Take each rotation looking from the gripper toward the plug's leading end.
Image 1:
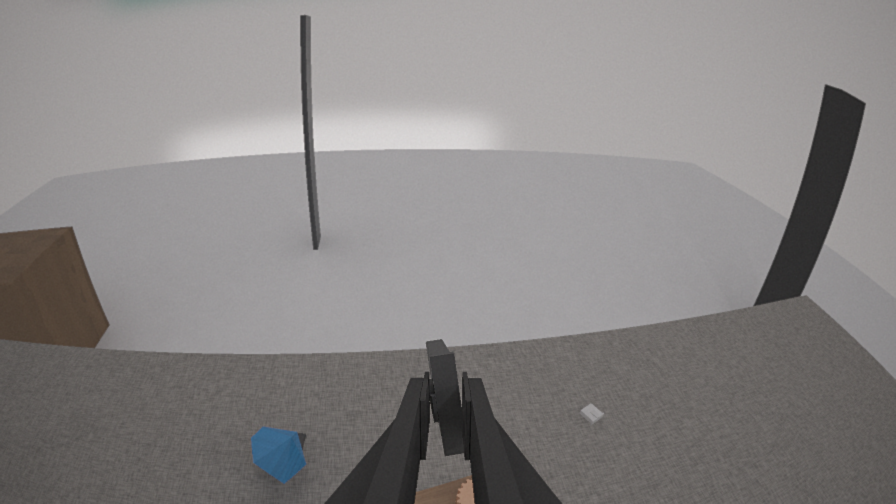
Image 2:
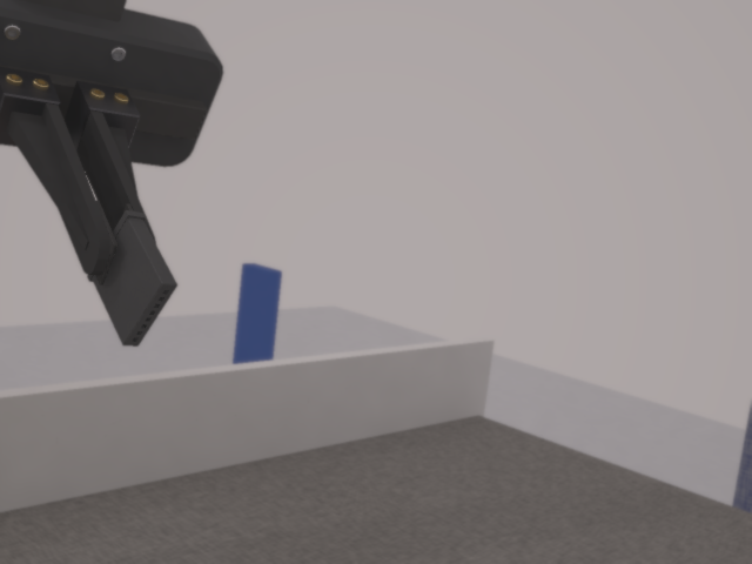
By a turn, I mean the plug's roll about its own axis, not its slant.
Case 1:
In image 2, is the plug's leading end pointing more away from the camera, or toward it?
Toward

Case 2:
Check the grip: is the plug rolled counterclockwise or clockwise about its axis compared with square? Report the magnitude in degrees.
Counterclockwise, 8 degrees
